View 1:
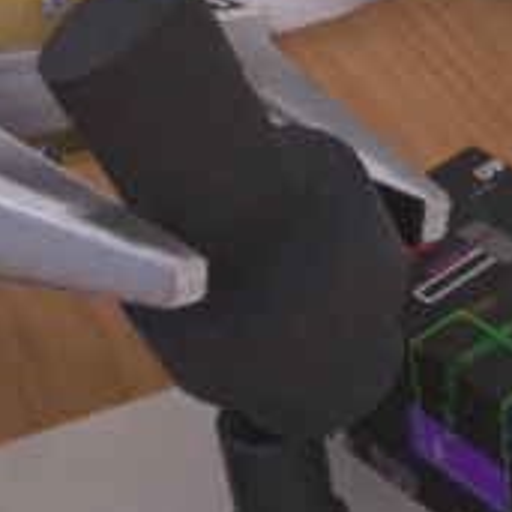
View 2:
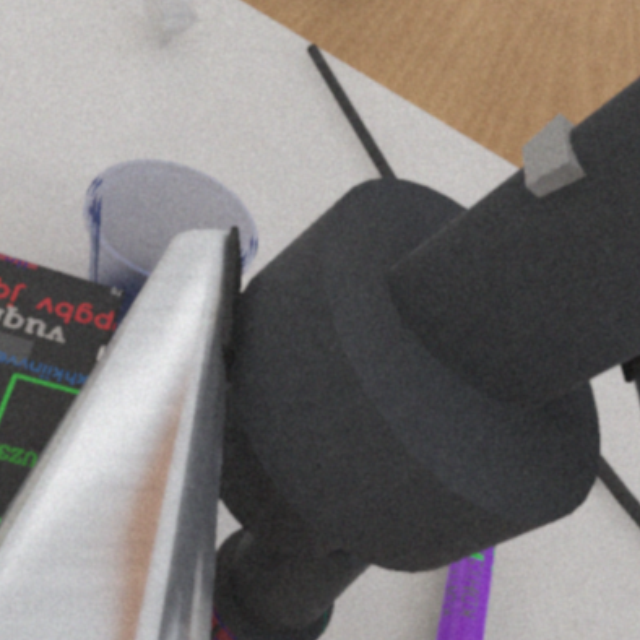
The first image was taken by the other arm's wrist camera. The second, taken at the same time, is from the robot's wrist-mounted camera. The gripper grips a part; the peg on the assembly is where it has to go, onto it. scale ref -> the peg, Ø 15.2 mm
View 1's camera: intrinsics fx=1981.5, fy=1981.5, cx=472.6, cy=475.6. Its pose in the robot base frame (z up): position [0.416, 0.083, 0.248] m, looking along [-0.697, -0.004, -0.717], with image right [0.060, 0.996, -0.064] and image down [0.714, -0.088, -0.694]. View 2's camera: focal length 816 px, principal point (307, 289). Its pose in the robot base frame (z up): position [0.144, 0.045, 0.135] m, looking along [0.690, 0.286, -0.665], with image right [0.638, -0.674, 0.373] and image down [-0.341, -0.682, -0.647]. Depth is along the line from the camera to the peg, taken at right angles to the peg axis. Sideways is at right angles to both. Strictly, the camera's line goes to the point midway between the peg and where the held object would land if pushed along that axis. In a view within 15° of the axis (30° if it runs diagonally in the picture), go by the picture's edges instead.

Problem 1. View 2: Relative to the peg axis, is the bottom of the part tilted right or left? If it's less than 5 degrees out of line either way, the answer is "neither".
left
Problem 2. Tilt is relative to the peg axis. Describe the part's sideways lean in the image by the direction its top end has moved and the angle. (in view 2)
Right, 15°
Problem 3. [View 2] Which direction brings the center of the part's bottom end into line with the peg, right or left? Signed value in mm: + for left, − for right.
-9
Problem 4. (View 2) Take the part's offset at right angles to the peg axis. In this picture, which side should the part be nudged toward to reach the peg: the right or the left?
It should be nudged toward the right.
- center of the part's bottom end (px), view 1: (322, 368)
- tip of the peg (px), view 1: (266, 413)
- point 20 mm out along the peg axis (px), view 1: (246, 308)
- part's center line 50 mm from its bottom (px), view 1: (178, 128)
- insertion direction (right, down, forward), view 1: [0.06, 0.69, 0.72]
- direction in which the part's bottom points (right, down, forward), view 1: [0.30, 0.56, 0.77]
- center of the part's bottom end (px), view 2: (287, 452)
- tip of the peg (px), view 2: (341, 505)
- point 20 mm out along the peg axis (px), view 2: (415, 418)
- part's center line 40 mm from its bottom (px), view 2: (547, 287)
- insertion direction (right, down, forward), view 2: [-0.37, 0.65, 0.66]
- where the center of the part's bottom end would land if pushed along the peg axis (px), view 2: (275, 469)
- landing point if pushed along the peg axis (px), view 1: (325, 389)
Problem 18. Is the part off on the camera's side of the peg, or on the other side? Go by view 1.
the other side
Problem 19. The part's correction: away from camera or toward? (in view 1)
Toward the camera.
